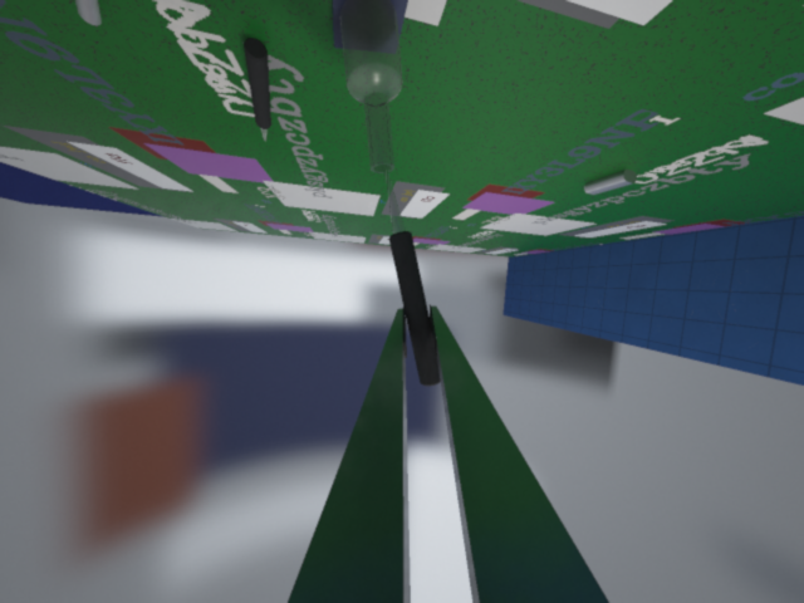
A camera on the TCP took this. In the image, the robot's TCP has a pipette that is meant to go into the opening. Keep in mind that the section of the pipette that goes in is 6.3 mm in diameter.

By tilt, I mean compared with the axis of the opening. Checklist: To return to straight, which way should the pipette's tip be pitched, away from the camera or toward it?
The tip should be pitched 3° toward the camera.
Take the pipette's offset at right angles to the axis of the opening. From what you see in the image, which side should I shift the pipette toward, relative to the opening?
The left
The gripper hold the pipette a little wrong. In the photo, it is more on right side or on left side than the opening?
Right side
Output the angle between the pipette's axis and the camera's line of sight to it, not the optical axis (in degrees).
66
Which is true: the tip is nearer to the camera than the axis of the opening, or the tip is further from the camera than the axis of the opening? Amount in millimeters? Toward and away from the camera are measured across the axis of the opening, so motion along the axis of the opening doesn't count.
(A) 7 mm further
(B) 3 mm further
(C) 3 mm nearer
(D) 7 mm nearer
D
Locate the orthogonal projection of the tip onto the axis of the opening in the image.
[383, 176]
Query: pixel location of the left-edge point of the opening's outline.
[373, 169]
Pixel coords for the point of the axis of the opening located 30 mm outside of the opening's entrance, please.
[388, 230]
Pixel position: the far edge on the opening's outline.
[382, 171]
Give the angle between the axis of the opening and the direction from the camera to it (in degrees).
69
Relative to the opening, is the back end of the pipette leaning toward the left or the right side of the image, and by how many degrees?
Toward the right side, 7 degrees
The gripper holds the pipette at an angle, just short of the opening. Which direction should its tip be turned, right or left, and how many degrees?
Right, 7 degrees
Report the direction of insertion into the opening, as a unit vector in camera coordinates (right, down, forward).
[-0.09, -0.99, -0.11]
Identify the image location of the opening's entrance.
[382, 168]
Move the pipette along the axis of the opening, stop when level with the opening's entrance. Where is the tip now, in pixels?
[385, 161]
